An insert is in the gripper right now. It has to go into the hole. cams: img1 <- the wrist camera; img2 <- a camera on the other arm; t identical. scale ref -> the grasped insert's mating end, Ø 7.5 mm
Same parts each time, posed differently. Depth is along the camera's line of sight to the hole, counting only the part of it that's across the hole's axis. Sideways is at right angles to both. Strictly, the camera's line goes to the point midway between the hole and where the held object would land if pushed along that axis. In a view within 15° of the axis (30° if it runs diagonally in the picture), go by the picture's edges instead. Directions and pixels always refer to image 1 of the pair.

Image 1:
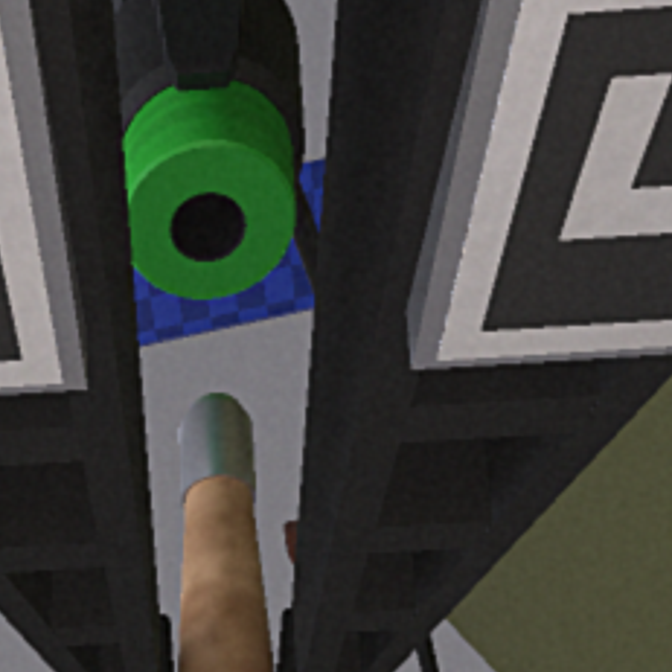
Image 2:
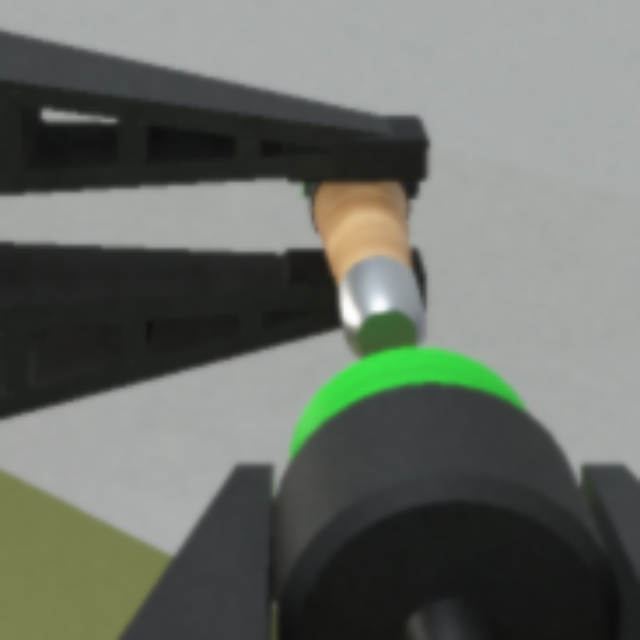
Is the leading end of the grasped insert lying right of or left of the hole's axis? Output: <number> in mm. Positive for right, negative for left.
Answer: 0.0
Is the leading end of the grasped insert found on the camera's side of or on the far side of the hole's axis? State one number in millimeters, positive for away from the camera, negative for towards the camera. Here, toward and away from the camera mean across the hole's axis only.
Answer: 0.0
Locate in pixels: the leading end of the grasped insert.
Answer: [215, 412]

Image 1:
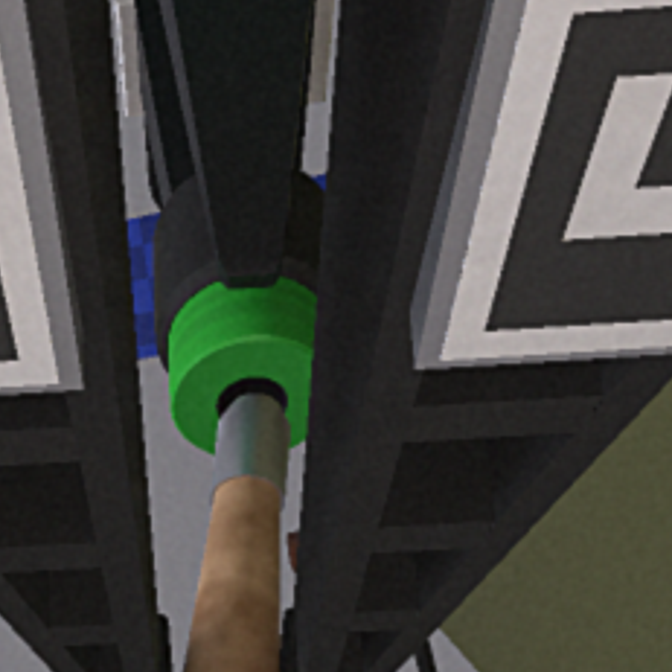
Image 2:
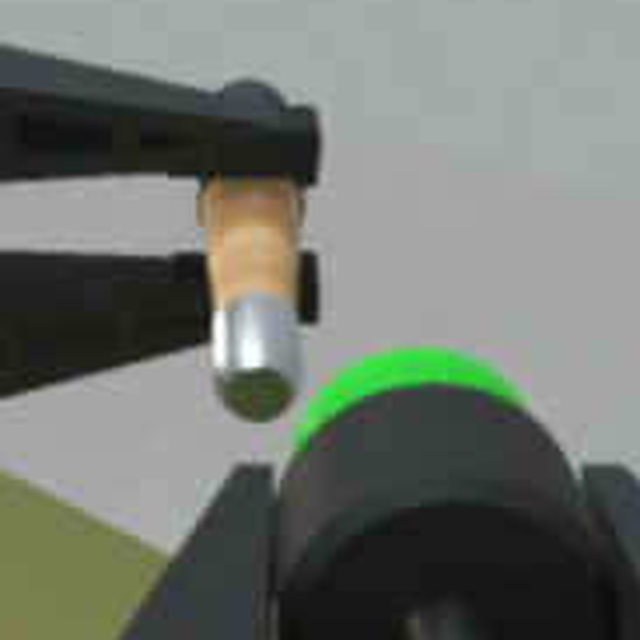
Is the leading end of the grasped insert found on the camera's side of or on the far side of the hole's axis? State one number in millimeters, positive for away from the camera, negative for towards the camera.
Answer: -11.5
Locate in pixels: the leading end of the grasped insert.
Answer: [255, 413]

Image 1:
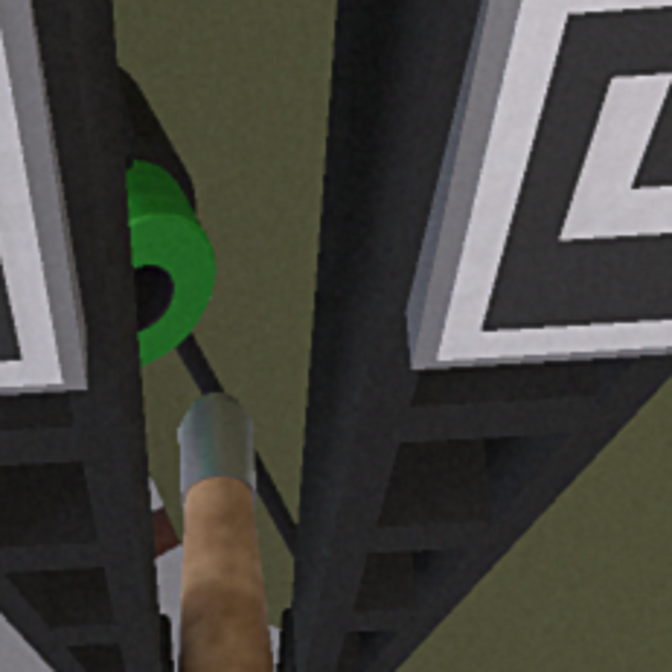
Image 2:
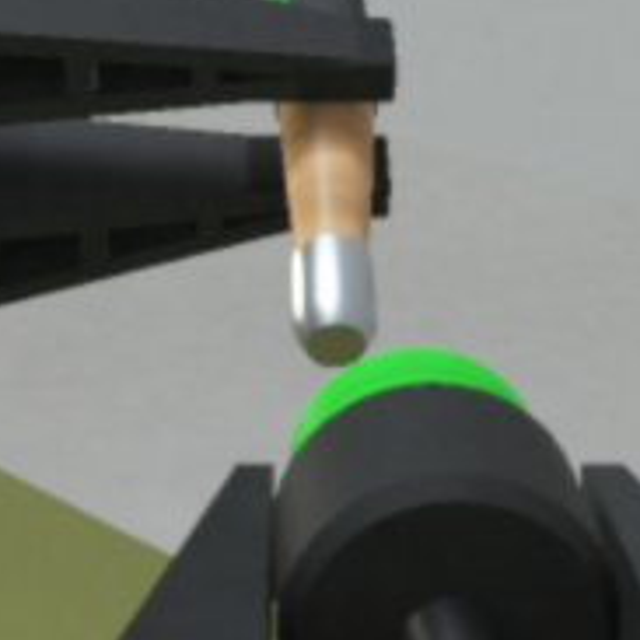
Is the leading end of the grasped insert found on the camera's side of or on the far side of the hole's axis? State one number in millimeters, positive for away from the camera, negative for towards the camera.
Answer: -4.5
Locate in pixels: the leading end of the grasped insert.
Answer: [215, 412]

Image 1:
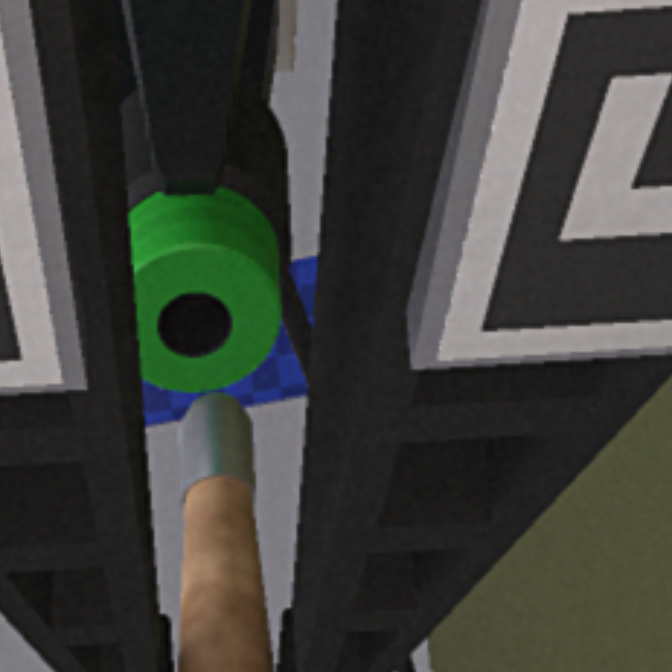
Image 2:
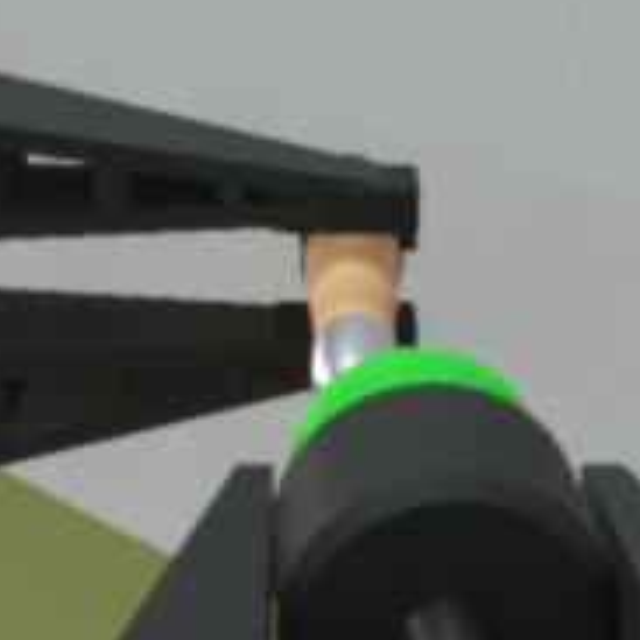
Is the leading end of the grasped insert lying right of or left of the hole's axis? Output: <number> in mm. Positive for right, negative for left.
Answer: 2.0
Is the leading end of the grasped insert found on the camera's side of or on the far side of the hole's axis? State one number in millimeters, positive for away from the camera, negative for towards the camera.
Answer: -3.3
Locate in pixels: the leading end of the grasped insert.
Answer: [215, 412]

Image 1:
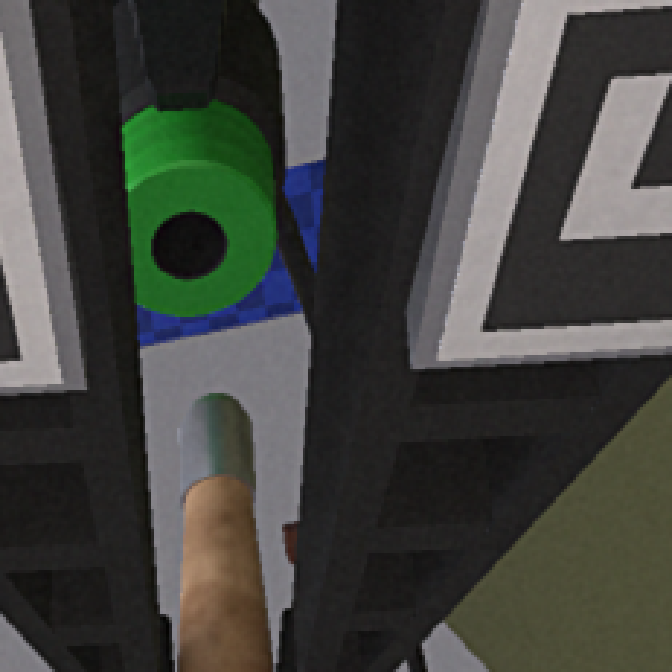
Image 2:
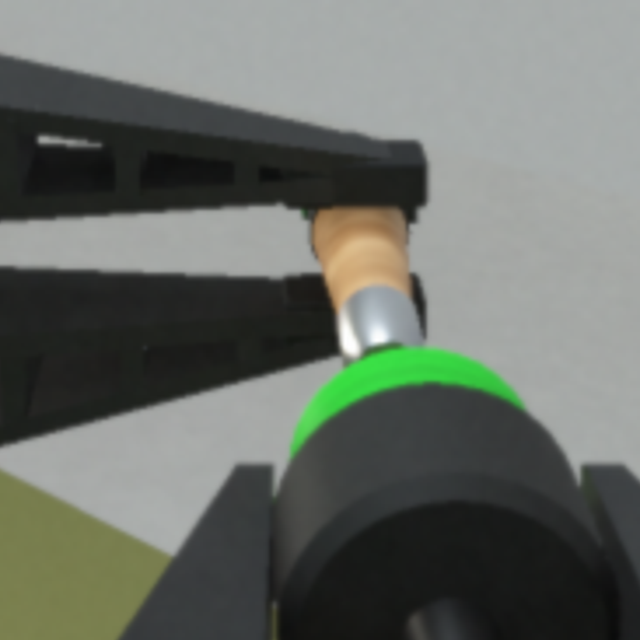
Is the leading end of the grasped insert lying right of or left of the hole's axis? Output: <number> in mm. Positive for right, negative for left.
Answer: 2.1
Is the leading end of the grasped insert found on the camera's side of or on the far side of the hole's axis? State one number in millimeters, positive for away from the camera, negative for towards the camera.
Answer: -0.2
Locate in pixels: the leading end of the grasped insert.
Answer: [215, 412]
